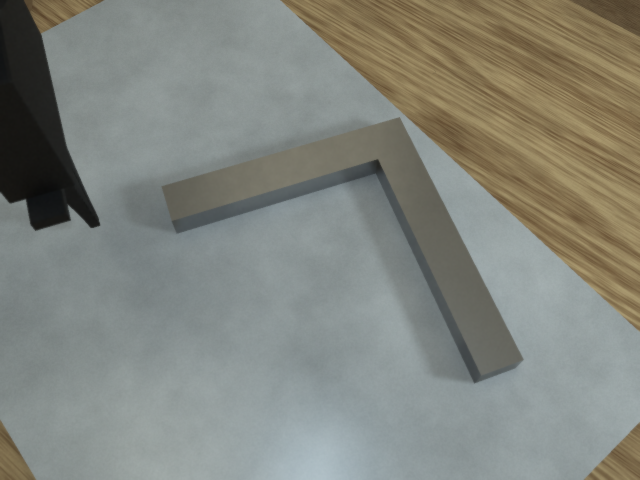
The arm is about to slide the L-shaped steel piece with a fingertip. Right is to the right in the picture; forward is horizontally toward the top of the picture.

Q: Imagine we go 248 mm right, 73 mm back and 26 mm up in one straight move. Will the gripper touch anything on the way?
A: No.
